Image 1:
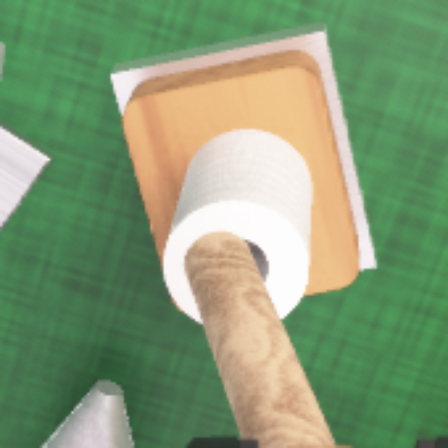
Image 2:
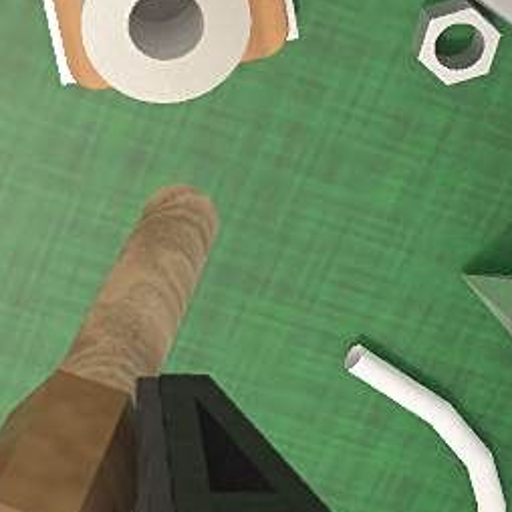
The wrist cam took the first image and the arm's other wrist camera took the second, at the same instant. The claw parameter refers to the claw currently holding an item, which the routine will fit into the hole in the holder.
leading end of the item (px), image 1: (217, 261)
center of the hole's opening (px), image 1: (236, 267)
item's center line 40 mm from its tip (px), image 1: (281, 424)
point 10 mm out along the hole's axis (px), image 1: (231, 295)
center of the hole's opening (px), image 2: (166, 24)
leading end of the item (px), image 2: (181, 219)
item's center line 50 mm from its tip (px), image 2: (87, 419)
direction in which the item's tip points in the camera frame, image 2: [0.26, -0.27, 0.93]
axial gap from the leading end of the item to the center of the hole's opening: 29.8 mm
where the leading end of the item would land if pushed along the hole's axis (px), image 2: (164, 124)
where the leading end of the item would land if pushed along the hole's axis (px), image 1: (232, 181)
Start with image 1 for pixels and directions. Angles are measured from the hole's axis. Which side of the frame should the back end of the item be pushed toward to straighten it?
Left
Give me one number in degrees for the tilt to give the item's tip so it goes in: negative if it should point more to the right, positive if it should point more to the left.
-15.7°
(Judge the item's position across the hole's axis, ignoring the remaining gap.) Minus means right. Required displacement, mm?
-3.0 mm
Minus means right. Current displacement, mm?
3.0 mm
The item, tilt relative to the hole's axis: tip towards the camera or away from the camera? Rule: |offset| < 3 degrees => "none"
none
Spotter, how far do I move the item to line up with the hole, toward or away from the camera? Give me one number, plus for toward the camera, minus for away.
-15.3 mm
